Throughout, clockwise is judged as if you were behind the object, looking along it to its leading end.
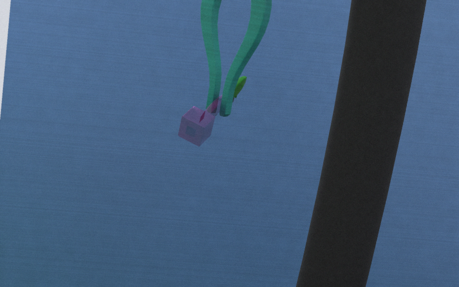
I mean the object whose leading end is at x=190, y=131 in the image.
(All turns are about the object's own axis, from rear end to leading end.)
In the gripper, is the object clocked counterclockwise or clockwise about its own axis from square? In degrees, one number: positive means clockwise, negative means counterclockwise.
-18.6
